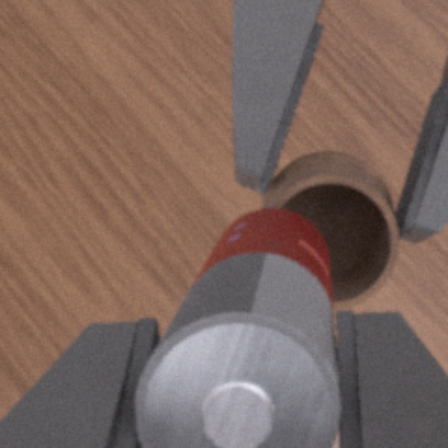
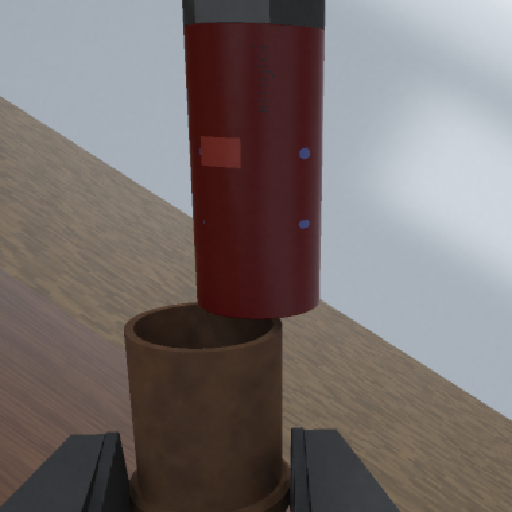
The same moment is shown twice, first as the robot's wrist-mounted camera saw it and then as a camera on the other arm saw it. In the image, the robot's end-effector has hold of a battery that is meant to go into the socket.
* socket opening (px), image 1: [330, 243]
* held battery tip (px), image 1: [271, 264]
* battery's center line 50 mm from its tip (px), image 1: [249, 361]
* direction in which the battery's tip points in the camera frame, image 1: [-0.10, -0.13, 0.99]
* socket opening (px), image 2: [204, 324]
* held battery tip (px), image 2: [259, 302]
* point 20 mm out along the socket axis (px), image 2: [197, 179]
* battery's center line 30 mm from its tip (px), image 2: [255, 86]
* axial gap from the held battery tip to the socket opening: 0.0014 m
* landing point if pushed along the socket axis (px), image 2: [259, 311]
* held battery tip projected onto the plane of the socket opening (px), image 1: [272, 263]

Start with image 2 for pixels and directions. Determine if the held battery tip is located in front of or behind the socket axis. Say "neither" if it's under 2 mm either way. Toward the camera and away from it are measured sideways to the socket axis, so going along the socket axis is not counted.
behind

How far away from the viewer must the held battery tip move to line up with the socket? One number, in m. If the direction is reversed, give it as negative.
-0.0056

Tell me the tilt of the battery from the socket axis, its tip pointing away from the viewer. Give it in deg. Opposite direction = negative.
-0.2

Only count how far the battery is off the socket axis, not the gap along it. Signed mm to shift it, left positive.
8.0 mm

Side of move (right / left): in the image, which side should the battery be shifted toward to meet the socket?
Left
